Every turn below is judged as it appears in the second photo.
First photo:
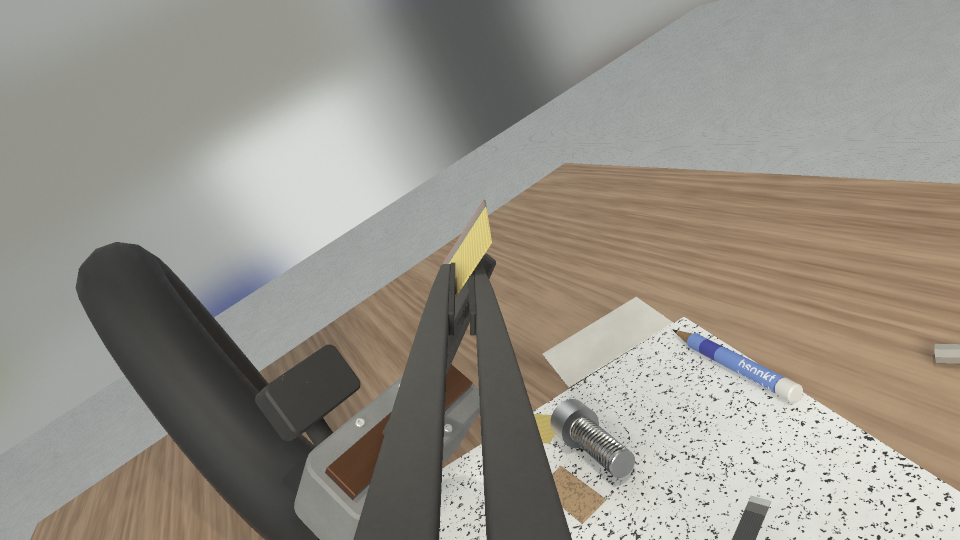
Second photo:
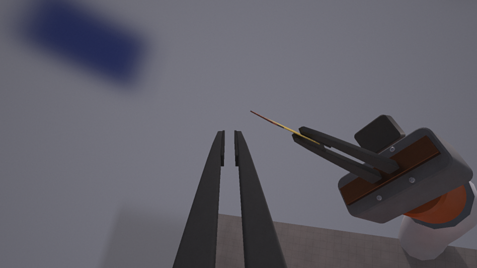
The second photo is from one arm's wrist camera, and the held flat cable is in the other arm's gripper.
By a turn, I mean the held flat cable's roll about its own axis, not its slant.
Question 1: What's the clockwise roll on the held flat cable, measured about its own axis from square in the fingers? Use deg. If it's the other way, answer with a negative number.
-32
